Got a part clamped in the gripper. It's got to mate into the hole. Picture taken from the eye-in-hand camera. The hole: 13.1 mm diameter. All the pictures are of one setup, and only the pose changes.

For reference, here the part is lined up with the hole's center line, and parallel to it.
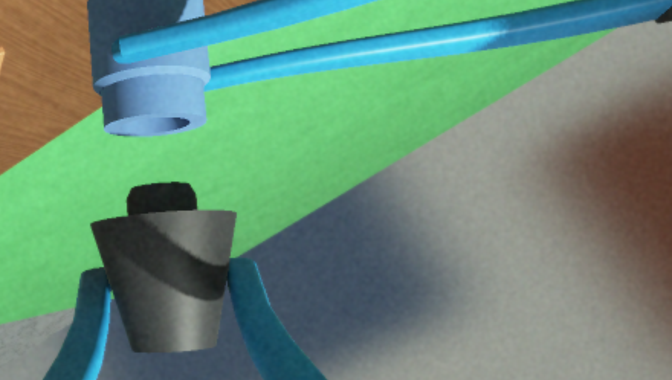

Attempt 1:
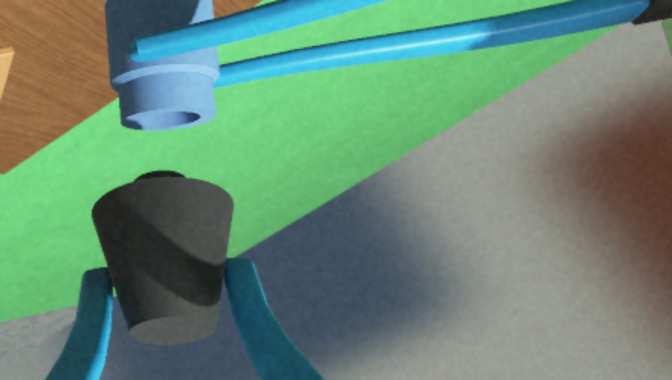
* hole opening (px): (168, 119)
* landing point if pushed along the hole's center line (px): (154, 115)

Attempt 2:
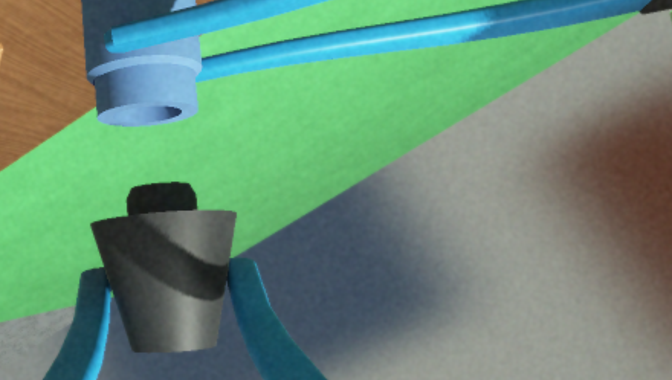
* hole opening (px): (147, 114)
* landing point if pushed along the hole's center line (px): (153, 112)

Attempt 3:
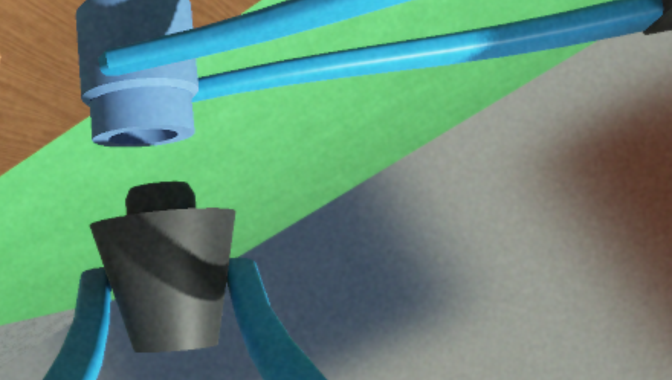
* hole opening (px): (143, 137)
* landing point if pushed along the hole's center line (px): (154, 135)

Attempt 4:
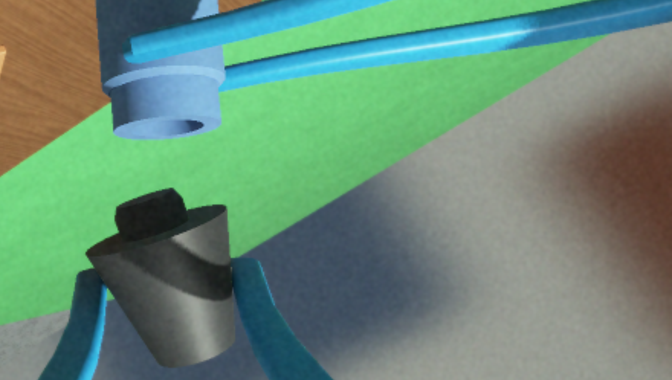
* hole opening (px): (167, 128)
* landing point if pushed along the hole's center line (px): (139, 134)

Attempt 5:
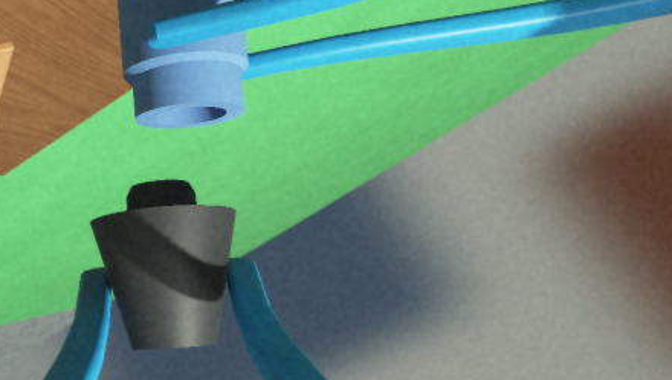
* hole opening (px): (189, 116)
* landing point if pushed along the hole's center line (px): (155, 129)

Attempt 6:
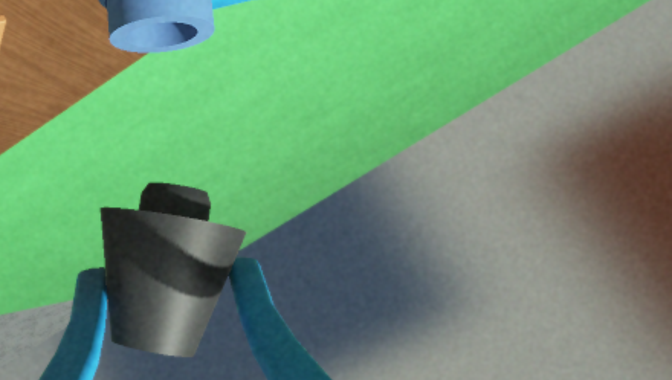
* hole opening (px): (161, 35)
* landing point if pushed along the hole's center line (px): (164, 45)

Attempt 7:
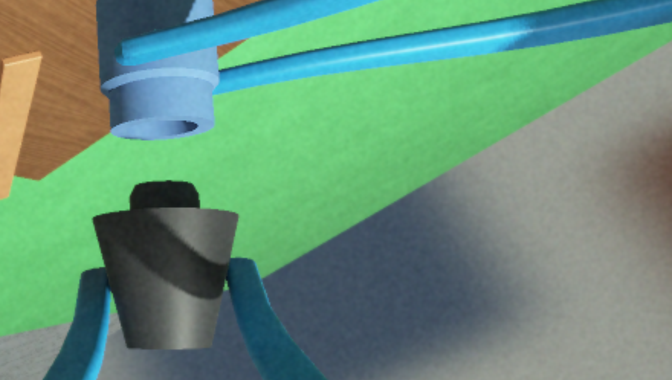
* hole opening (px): (162, 128)
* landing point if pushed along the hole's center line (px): (160, 131)
